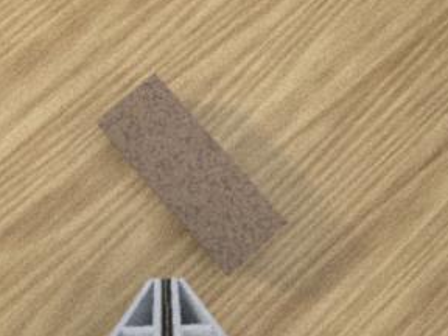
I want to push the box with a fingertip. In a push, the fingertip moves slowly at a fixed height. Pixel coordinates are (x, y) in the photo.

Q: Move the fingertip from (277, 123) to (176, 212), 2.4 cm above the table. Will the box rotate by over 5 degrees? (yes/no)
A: yes
